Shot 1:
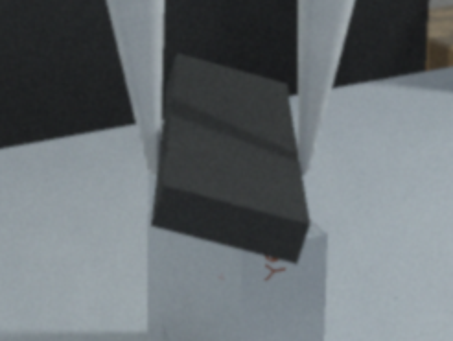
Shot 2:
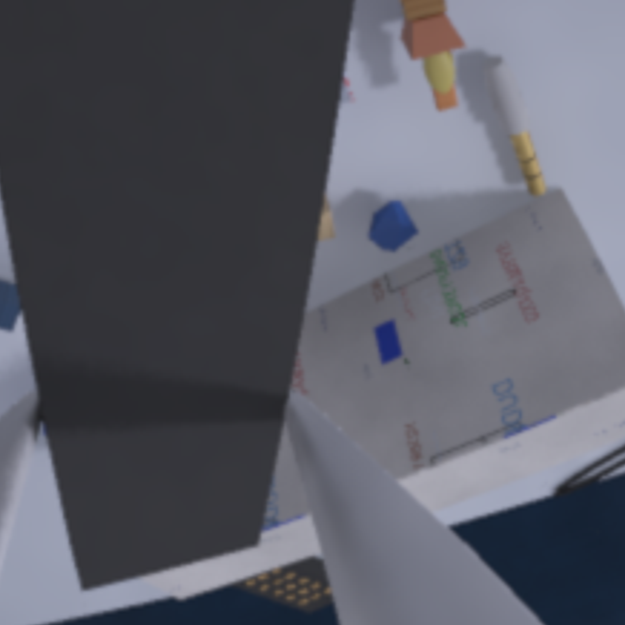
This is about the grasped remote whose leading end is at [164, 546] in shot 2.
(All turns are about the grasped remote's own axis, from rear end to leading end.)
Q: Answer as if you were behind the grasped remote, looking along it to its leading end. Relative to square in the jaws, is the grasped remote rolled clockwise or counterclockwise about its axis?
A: counterclockwise
